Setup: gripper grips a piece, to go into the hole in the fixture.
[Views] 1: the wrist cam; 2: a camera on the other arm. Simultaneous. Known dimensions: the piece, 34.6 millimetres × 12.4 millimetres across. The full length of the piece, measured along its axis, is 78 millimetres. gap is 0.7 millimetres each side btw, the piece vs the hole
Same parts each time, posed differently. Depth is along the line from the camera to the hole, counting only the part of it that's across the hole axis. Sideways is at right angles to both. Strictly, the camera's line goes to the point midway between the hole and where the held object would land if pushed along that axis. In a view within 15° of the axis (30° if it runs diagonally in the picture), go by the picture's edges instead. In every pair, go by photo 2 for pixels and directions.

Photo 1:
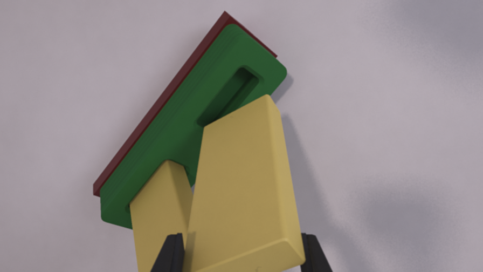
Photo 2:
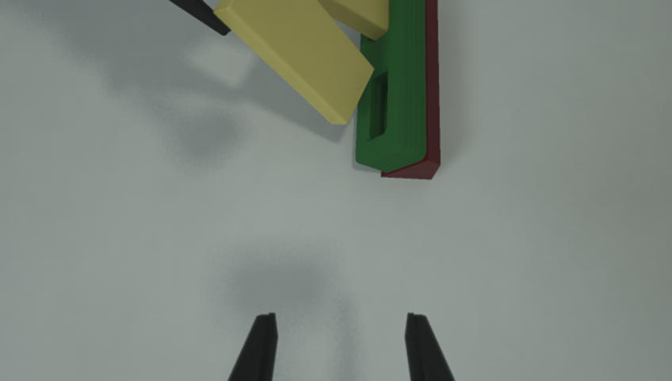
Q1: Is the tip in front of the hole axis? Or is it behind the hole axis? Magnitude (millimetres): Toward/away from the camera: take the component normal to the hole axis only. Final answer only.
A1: Behind, 2 mm
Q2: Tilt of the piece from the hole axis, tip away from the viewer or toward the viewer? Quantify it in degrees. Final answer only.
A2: Away, 4.9°
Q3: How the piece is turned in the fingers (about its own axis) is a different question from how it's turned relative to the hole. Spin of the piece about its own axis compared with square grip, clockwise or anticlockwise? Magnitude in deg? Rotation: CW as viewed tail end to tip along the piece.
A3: Anticlockwise, 31.4°
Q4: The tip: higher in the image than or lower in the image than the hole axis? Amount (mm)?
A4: Lower, 1 mm
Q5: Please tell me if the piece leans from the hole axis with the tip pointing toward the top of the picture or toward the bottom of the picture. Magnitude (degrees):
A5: Down, 18.8°
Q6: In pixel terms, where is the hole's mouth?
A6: x=376, y=103
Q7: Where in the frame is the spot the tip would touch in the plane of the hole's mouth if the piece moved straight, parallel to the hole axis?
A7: x=373, y=105
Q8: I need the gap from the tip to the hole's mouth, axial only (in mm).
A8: 14 mm

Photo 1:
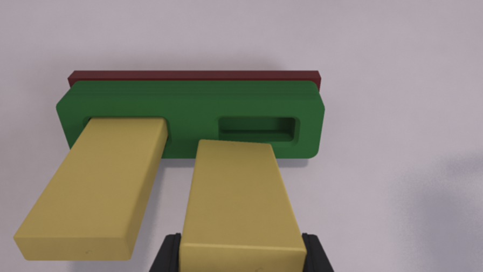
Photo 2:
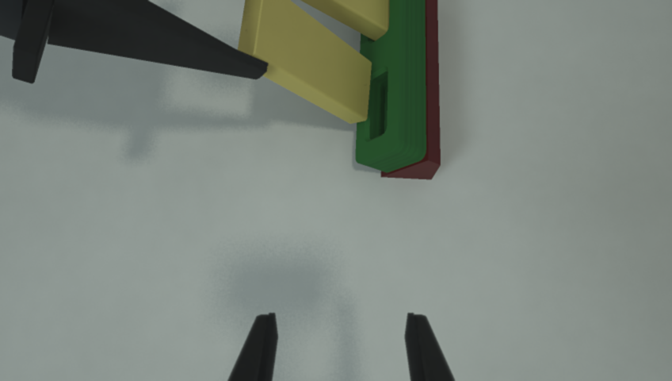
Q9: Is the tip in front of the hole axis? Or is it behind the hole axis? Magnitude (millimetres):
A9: Behind, 15 mm
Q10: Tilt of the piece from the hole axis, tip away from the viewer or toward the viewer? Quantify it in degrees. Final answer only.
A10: Away, 13.2°
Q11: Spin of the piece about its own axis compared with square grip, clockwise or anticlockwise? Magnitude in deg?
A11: Clockwise, 5.0°
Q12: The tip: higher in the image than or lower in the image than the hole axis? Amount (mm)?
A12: Higher, 2 mm
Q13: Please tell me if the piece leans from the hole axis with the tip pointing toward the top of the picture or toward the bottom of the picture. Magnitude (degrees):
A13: Down, 6.2°
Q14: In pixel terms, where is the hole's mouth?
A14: x=376, y=103
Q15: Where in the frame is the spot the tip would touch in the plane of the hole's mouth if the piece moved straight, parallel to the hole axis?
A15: x=363, y=94
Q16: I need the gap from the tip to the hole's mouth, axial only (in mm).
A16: 2 mm

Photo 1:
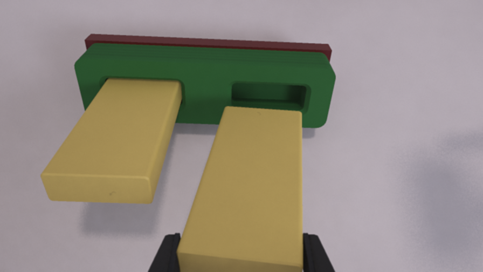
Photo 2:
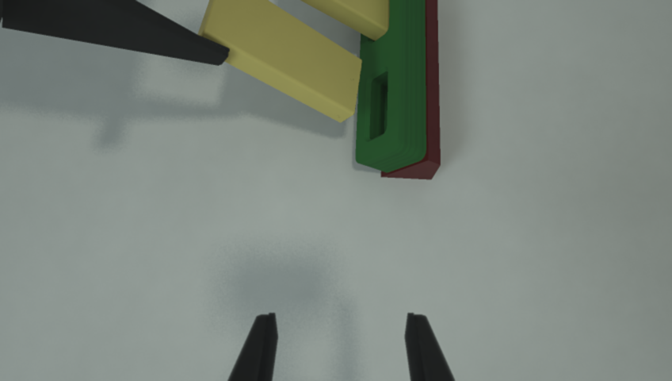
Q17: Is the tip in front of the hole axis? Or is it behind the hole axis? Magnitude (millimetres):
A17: Behind, 5 mm
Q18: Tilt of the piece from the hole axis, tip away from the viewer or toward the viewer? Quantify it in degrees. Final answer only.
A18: Toward, 5.3°
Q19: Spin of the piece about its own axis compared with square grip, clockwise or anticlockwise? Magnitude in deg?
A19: 0.0°
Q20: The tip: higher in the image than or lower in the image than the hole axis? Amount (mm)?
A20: Higher, 1 mm
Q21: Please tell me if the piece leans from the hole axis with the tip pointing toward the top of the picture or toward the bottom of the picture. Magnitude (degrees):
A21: Down, 5.6°
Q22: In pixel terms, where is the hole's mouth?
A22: x=376, y=103
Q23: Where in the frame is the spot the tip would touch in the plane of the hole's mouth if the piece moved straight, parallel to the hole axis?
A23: x=372, y=100
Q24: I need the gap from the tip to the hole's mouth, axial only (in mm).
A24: 14 mm
